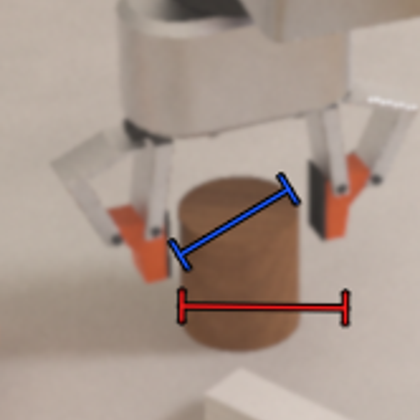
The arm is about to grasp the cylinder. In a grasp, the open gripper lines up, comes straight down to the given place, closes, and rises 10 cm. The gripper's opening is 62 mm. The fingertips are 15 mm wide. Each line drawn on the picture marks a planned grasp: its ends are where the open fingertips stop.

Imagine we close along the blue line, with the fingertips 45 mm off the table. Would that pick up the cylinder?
Yes
